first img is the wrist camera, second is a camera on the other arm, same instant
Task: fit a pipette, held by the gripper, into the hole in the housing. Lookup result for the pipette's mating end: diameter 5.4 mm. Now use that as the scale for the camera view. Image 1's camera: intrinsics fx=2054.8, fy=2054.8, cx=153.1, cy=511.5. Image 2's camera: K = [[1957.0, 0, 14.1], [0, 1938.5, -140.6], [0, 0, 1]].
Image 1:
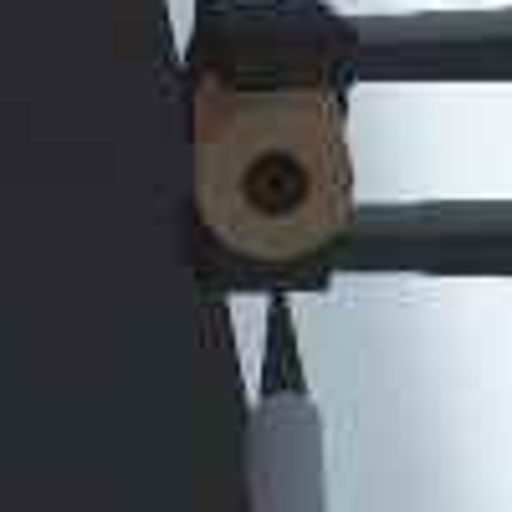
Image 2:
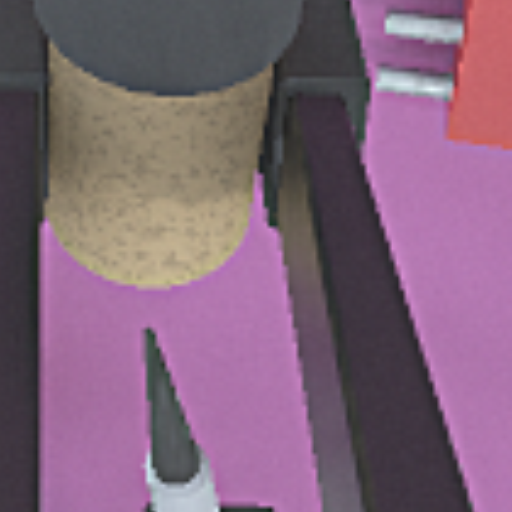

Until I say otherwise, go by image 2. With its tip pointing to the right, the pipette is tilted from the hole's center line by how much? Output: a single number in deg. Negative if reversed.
-9
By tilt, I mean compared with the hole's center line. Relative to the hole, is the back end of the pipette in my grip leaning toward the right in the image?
Yes
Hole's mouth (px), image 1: (275, 184)
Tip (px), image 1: (277, 269)
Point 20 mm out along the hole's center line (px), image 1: (284, 245)
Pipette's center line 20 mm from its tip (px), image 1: (282, 373)
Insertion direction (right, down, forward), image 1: [0.00, -0.48, 0.88]
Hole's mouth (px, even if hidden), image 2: (147, 199)
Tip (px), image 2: (148, 331)
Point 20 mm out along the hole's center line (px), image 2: (136, 318)
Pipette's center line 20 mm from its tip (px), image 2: (169, 429)
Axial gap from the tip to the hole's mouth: 24 mm
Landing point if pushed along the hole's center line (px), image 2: (162, 192)
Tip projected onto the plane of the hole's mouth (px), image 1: (267, 194)
